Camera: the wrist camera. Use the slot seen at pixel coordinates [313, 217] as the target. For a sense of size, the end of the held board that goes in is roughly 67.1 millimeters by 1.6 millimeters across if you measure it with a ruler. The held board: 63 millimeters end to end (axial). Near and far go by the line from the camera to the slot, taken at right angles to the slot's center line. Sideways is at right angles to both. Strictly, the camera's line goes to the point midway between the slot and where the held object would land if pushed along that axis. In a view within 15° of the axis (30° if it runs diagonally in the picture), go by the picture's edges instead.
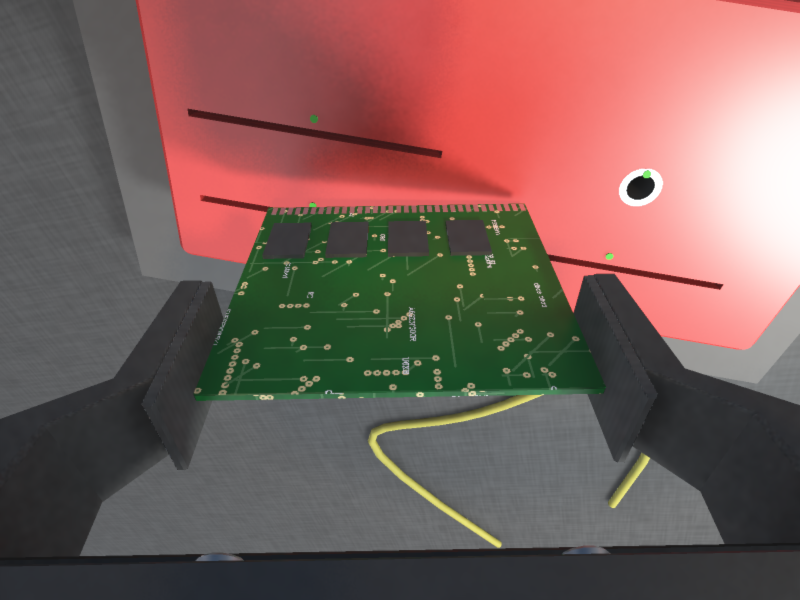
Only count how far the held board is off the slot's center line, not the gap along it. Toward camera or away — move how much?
18.3 mm away from the camera.

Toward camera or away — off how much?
18.3 mm toward the camera.

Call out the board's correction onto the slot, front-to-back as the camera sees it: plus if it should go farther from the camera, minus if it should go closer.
+18.3 mm

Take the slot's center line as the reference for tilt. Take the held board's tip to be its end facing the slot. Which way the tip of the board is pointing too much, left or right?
It points too much to the left.

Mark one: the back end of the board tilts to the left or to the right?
right

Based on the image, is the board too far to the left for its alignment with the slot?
No

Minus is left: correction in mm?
-20.0 mm

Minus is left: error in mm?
20.0 mm

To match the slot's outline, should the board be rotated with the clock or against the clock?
with
